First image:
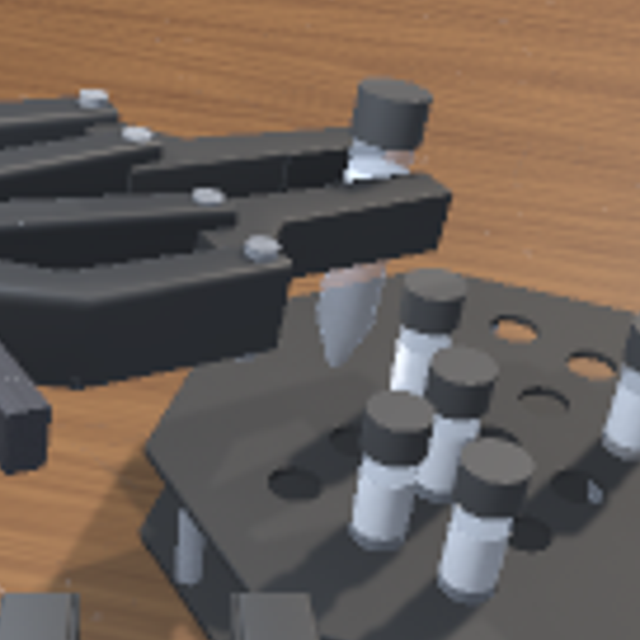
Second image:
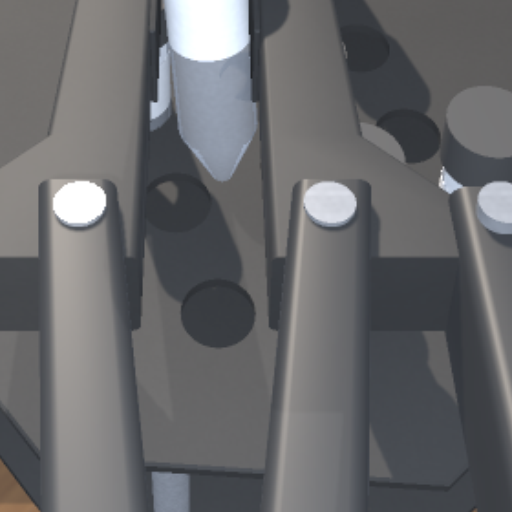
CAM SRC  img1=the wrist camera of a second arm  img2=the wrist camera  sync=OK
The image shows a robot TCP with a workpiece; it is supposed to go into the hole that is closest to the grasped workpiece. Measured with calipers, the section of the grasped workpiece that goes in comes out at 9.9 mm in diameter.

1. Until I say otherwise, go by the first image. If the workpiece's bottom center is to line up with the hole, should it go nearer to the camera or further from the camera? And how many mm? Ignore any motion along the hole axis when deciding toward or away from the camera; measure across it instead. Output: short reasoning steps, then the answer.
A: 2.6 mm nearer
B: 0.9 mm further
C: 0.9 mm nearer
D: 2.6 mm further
The first image: bottom at (334, 363), hole at (295, 484)
The second image: bottom at (222, 174), hole at (218, 312)
Let g be the gap along the axis, d the offset away from the first image's camera, and s the offset to the right in the first image
s ≈ 3.9 mm
In the first image it looks 22.0 mm out along the axis: 0.78 g + 0.62 d - 0.01 s = 22.0
In the second image it looks 0.3 mm across the axis (right is positive): -0.8 d + 0.6 s = 0.3
Solving: g = 26.2 mm, d = 2.6 mm
Answer: A
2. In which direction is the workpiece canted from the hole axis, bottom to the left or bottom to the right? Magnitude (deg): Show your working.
Bottom at (334, 363)
30 mm back along its center line: (370, 202)
If it were straight, that would be at (357, 211)
The difference has a component of 12.2 px to the right
At about 6.12 px/mm, that's 12.2 / 6.12 = 2.0 mm
Its top leans asin(2.0 / 30) = 4° that way, so its bottom points to the left
Answer: 4 degrees left
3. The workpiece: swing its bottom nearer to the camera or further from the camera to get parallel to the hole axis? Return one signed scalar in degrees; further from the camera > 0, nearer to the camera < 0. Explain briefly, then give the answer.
Bottom at (334, 363)
30 mm back along its center line: (370, 202)
If it were straight, that would be at (357, 211)
The difference has a component of 12.5 px further from the camera
At about 2.94 px/mm, that's 12.5 / 2.94 = 4.3 mm
Its top leans asin(4.3 / 30) = 8° that way, so its bottom points nearer to the camera
Answer: 8
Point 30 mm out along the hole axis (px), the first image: (313, 350)
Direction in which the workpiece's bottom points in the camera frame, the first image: [-0.13, 0.82, 0.56]
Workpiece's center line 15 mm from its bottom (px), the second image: (214, 88)
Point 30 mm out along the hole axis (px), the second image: (219, 187)
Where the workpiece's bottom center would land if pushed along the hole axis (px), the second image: (220, 282)
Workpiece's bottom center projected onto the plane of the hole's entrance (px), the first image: (317, 478)
